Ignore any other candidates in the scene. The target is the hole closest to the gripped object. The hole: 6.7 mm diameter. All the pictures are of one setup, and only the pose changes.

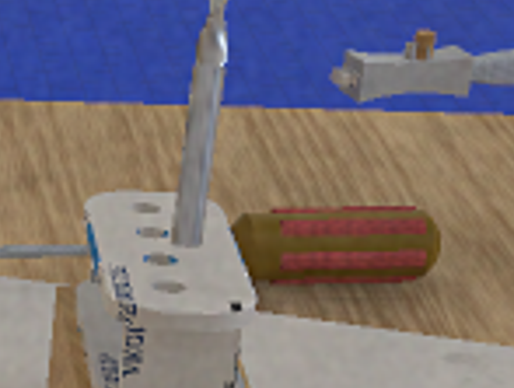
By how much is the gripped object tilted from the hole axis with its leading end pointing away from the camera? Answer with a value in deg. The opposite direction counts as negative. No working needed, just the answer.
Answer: -17.7
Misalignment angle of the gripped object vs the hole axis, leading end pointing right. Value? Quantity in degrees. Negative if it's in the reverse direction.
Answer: -1.1
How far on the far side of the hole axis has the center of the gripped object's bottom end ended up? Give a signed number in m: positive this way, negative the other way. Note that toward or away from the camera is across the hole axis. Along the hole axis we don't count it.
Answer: 0.000
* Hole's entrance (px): x=169, y=286

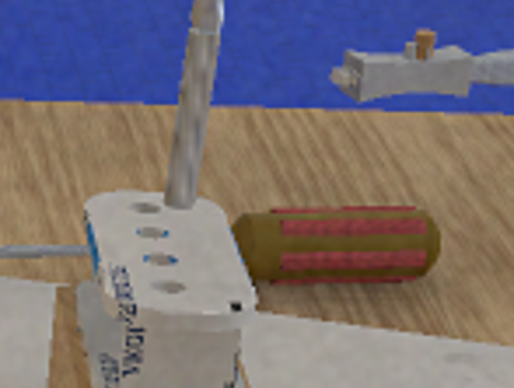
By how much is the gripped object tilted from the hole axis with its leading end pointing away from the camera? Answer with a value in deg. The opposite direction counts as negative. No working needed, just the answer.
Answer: -3.4
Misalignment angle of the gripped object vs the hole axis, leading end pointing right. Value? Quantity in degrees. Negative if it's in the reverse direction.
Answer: -2.2
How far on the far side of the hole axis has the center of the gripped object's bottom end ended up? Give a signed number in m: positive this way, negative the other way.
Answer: 0.004
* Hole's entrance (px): x=169, y=286
